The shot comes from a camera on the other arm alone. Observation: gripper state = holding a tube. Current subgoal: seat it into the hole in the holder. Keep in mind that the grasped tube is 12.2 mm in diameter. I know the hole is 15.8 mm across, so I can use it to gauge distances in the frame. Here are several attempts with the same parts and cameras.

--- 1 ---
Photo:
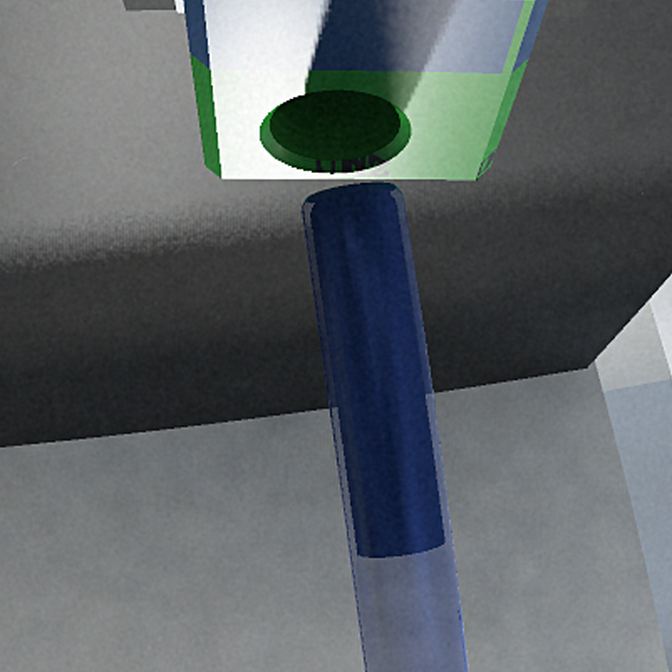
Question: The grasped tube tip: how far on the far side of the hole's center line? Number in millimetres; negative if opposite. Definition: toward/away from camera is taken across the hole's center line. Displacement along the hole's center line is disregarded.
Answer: 2.5
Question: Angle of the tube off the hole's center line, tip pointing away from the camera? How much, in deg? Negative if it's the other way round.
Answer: -18
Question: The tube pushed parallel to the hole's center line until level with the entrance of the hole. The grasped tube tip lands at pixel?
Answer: [349, 145]

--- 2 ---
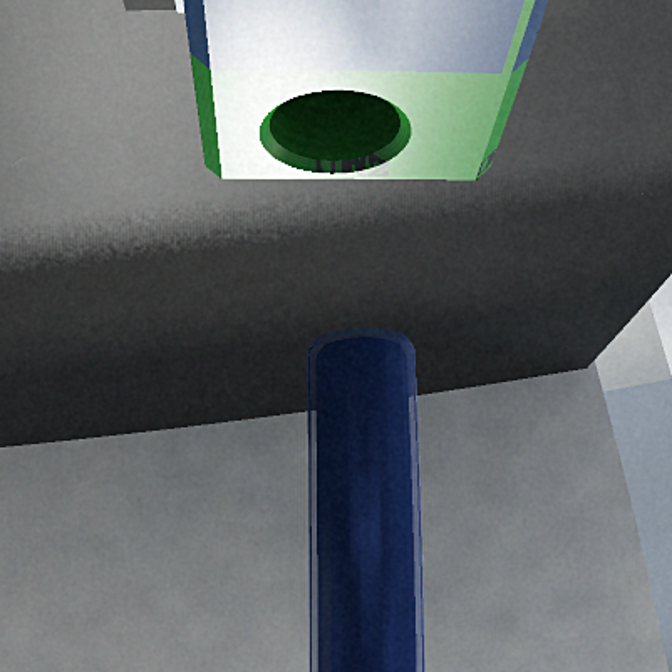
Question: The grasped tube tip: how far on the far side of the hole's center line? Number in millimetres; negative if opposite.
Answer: 5.9
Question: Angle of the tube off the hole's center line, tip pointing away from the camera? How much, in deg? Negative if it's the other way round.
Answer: -2
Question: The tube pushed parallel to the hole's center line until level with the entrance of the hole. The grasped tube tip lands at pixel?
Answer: [354, 160]

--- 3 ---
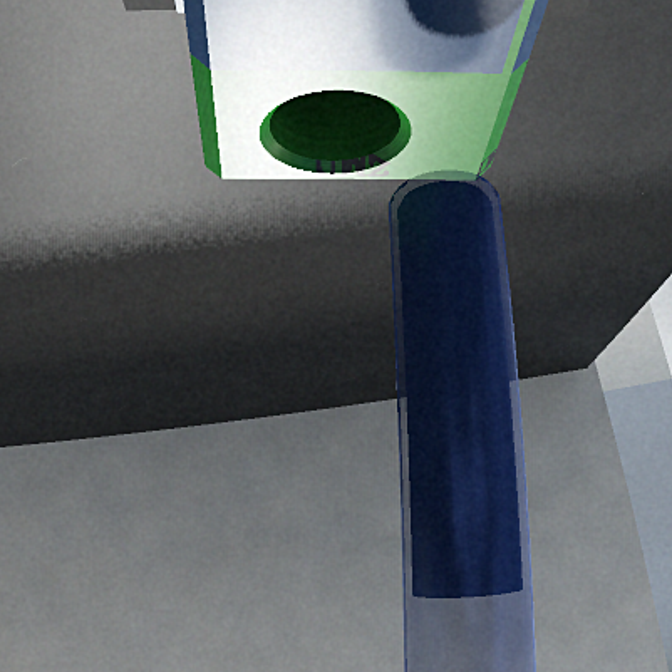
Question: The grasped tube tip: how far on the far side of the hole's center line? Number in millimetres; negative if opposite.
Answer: -4.8
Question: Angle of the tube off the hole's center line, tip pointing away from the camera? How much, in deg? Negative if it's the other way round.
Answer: 0
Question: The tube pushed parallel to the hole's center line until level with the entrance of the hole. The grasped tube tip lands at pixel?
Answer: [435, 105]

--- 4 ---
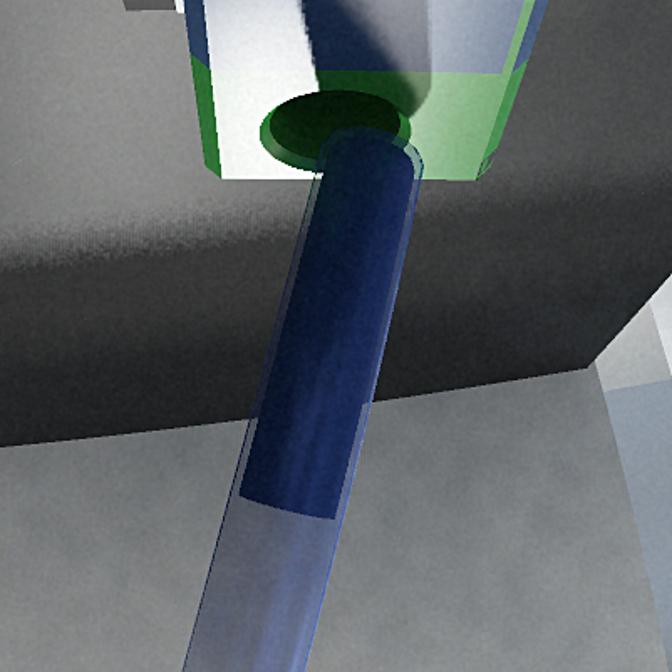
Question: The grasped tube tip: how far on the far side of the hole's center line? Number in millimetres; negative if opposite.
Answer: -1.2
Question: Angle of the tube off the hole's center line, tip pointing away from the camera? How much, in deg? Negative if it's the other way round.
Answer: -5
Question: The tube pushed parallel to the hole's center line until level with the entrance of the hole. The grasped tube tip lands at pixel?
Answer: [373, 127]
